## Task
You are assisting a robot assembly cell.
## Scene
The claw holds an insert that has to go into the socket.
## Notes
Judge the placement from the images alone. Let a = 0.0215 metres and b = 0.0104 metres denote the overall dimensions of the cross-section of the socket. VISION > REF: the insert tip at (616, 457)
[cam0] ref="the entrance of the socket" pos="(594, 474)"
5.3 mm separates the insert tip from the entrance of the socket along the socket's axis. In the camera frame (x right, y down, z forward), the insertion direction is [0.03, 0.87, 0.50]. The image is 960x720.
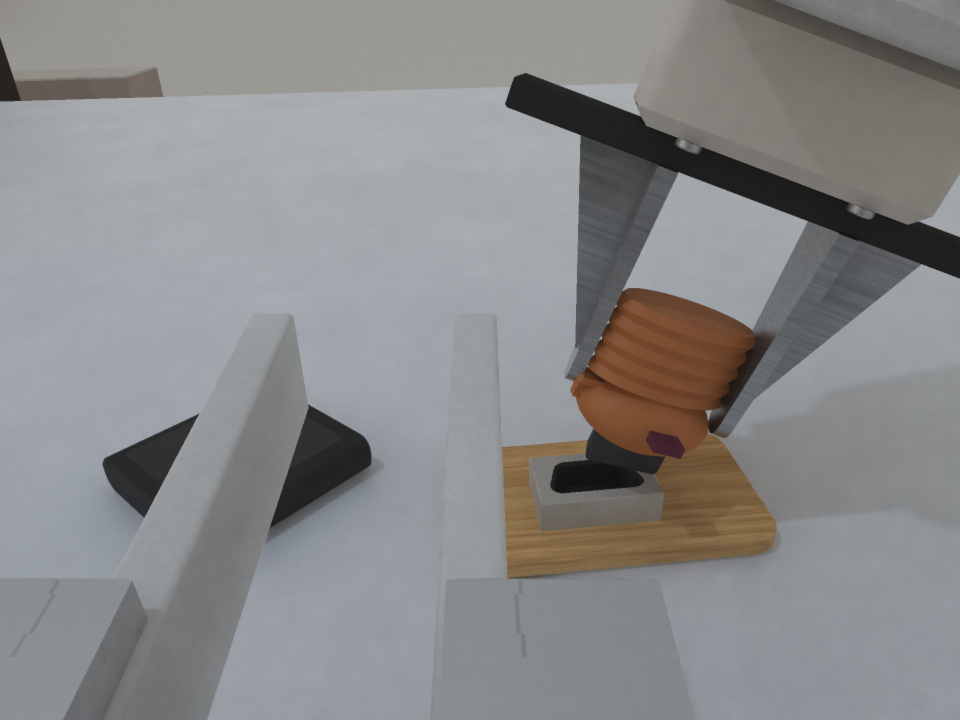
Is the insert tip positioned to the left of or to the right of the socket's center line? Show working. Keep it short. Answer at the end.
Lower end at (616, 457), socket at (594, 474)
Gap along the axis ≈ 5.3 mm
Pushed straight in, it lands at (615, 475)
Its miss has a component of 21.5 px to the right
Scale that way ≈ 4.12 px/mm
Offset = 21.5 / 4.12 = 5.2 mm
=> right

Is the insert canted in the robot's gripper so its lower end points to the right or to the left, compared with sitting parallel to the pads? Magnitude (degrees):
0 degrees

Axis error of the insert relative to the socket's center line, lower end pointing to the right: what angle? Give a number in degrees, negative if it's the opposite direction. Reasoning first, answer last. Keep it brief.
Lower end at (616, 457)
30 mm back along its center line: (670, 352)
If it were straight, that would be at (625, 349)
The difference has a component of 46.0 px to the right
At about 4.59 px/mm, that's 46.0 / 4.59 = 10.0 mm
Its top leans asin(10.0 / 30) = 19° that way, so its lower end points to the left
=> -19

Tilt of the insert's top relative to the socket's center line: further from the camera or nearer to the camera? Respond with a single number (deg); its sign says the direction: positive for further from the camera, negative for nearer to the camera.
7

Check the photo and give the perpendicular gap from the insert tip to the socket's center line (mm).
5.2 mm
